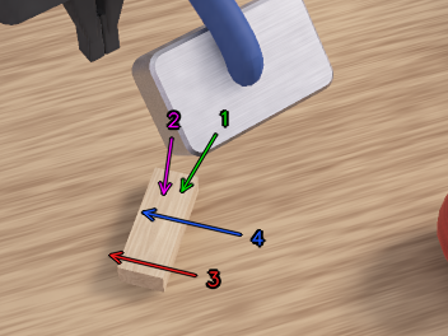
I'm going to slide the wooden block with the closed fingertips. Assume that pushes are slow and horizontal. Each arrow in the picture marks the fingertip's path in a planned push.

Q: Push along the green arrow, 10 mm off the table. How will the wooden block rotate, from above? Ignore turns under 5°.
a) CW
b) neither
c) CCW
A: b
